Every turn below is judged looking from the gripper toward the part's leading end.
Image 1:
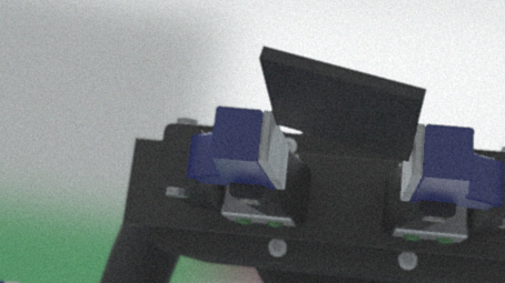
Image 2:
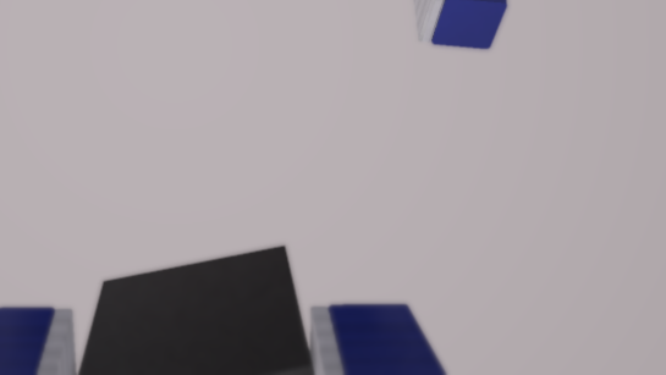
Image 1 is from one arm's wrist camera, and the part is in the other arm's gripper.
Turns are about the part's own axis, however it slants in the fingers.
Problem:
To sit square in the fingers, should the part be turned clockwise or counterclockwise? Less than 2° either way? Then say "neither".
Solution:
clockwise
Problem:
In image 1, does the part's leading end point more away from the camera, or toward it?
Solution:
toward
